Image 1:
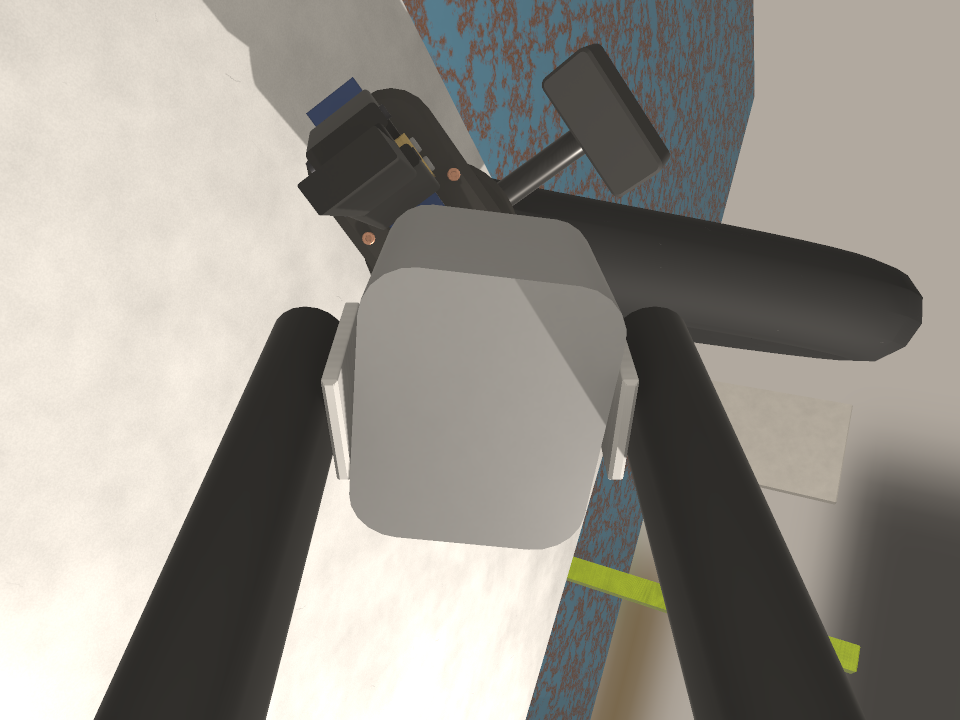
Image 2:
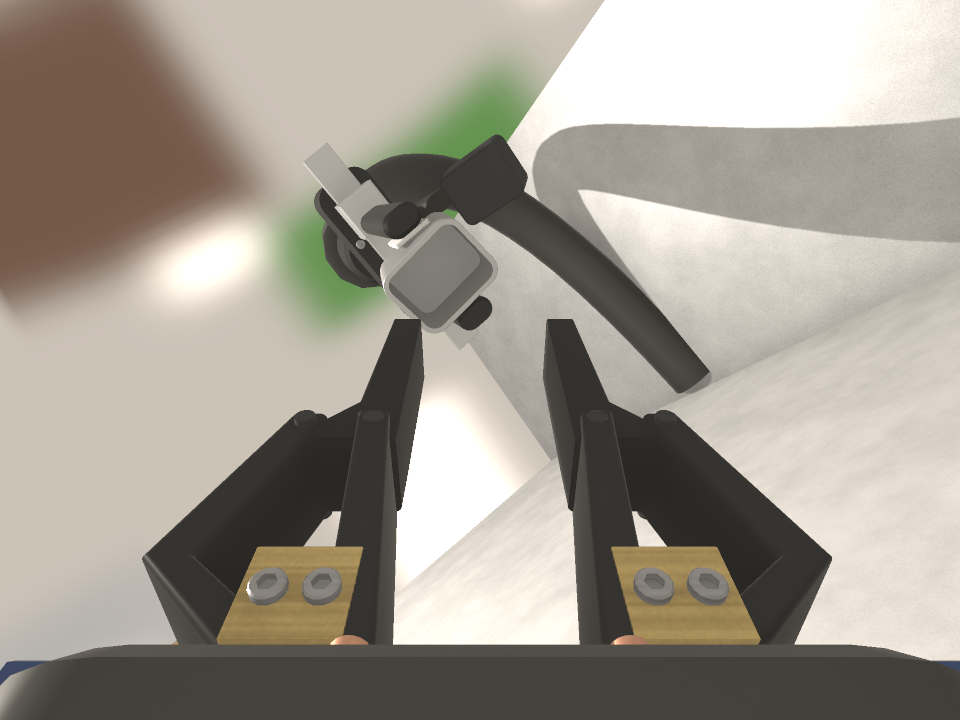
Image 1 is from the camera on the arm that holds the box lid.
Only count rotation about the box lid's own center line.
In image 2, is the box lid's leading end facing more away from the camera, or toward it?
toward

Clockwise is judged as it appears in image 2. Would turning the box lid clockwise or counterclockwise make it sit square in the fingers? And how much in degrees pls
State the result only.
clockwise, 7°

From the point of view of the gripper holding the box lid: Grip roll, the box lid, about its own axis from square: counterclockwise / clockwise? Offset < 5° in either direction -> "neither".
clockwise

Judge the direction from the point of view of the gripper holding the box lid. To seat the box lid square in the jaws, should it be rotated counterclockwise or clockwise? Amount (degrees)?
counterclockwise, 7°
